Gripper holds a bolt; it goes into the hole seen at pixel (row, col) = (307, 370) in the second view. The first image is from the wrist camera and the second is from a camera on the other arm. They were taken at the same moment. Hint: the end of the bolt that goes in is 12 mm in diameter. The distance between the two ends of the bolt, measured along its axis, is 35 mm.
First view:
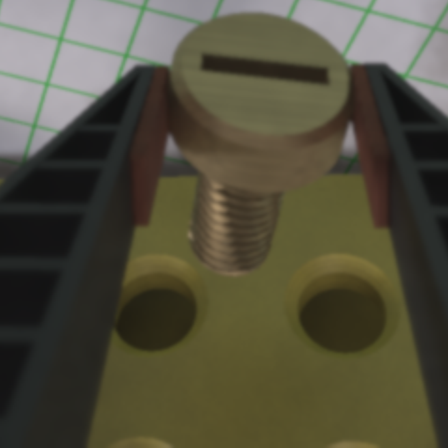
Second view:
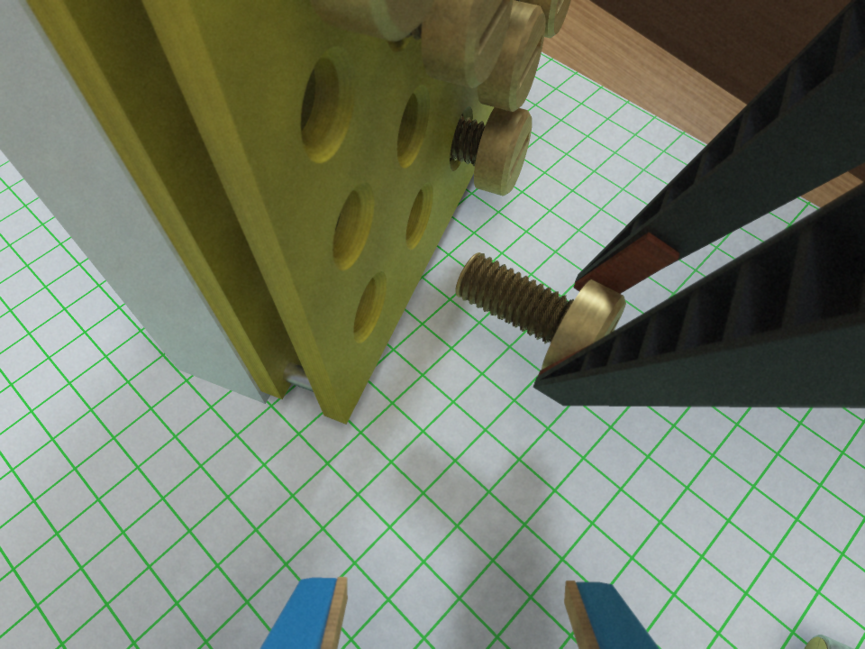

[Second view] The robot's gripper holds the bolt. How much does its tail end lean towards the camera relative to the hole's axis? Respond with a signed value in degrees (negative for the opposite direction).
6
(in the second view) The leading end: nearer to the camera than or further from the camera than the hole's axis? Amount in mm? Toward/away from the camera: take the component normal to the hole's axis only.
further, 6.8 mm
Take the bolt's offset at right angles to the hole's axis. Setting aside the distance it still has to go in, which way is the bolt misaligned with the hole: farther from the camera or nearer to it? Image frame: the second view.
Farther
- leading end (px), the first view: (229,241)
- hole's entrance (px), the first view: (341,303)
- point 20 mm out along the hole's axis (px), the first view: (341,221)
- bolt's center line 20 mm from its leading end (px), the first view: (248,148)
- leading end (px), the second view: (468,274)
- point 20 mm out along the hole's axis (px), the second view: (451,335)
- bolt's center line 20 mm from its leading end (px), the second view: (543,313)
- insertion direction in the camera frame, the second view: [-0.92, -0.32, 0.22]
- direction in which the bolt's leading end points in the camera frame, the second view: [-0.83, -0.47, 0.30]
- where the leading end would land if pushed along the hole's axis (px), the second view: (398,251)
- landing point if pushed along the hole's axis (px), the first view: (237,312)
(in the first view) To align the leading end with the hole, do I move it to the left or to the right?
right
